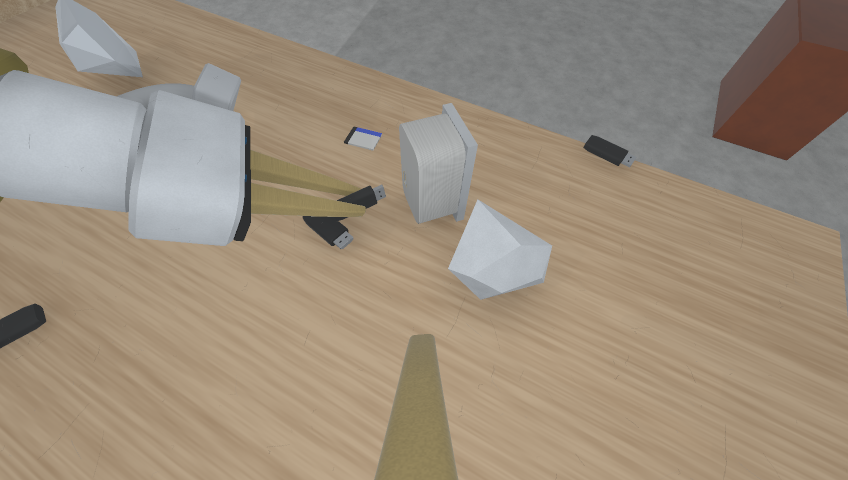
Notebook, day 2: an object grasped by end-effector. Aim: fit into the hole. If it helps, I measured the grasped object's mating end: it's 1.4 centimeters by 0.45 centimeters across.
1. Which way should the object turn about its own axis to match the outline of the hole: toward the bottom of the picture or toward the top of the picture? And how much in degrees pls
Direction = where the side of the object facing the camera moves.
Unclear from this view: somewhere between 13° up and 15° down. I'd look again from closer, or from another side.
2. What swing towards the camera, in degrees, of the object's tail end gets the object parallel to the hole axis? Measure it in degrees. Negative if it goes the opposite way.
-1
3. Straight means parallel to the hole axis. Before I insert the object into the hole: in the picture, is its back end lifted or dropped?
Dropped
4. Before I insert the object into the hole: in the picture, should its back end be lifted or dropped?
Lifted
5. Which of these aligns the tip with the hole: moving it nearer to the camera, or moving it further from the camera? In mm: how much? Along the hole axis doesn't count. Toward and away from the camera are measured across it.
Can't tell exactly from this view: somewhere between 14.0 mm nearer and 5.0 mm further. A closer look or another angle would help.
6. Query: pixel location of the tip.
[383, 190]
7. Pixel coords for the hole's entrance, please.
[404, 178]
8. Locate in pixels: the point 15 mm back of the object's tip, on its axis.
[367, 197]
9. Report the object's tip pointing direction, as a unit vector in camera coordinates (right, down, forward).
[0.88, -0.44, 0.18]
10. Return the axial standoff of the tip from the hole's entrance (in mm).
18.8 mm
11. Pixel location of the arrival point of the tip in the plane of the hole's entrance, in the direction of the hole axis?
[405, 184]
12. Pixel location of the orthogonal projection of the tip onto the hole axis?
[383, 184]
